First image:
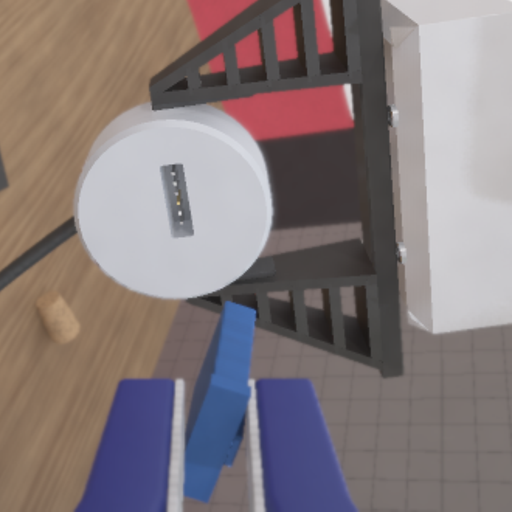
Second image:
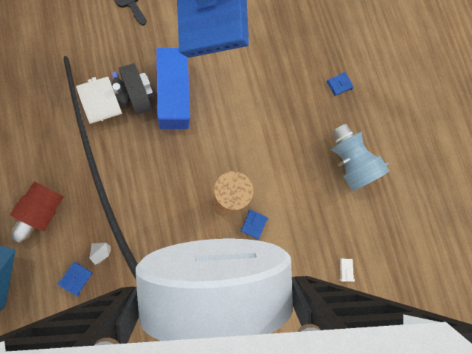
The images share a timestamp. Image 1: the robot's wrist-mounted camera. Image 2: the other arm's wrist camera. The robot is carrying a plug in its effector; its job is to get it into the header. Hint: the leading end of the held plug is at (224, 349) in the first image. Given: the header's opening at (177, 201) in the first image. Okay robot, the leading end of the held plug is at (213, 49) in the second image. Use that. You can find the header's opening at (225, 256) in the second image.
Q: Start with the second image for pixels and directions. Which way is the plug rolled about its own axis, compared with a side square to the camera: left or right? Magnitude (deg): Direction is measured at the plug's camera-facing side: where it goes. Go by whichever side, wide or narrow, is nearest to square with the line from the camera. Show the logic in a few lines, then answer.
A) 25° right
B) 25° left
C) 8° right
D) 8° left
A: Across its leading end, its midline runs from (183, 55) to (246, 43)
Square to the camera, that would run from (178, 50) to (248, 48)
So it's rolled about 25° left
So: B
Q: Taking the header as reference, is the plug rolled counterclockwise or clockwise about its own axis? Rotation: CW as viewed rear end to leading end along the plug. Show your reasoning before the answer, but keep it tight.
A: Across its leading end, its midline runs from (183, 55) to (246, 43)
Matched to the header, that would run from (178, 50) to (248, 48)
So it's rolled about 25° clockwise
So: clockwise
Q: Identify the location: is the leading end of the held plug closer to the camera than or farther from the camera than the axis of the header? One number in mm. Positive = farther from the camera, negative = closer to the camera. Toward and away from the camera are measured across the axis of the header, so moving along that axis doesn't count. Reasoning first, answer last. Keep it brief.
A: The second image: leading end at (213, 49), header at (225, 256)
The first image: leading end at (224, 349), header at (177, 201)
Let g be the gap along the axis, d the offset away from the second image's camera, and s the offset to the right in the second image
s ≈ -0.2 mm
In the second image it looks 52.5 mm out along the axis: 0.96 g + 0.28 d = 52.5
In the first image it looks 9.7 mm across the axis (right is positive): -0.97 d - 0.24 s = 9.7
Solving: g = 57.6 mm, d = -10.0 mm
So: -10.0
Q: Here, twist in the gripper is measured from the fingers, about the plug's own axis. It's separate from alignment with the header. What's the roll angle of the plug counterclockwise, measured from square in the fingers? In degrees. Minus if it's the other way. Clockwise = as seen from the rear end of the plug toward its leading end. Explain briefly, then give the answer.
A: Across its leading end, its midline runs from (183, 55) to (246, 43)
Square in the fingers, that would run from (179, 52) to (248, 46)
So it's rolled about 17° clockwise
So: -17
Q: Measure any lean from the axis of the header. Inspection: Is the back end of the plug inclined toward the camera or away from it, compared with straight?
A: The back end is inclined 6° away from the camera.
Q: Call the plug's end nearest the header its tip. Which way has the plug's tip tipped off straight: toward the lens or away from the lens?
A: Toward the lens, by 6°.
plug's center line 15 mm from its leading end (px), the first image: (214, 413)
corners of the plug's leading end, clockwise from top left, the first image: (225, 299), (256, 309), (222, 397), (193, 388)
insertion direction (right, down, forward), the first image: [0.01, -0.36, 0.93]
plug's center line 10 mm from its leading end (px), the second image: (211, 11)
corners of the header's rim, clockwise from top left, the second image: (194, 256), (255, 252), (257, 257), (193, 261)
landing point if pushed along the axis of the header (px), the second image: (225, 267)
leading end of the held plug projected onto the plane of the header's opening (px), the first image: (220, 196)
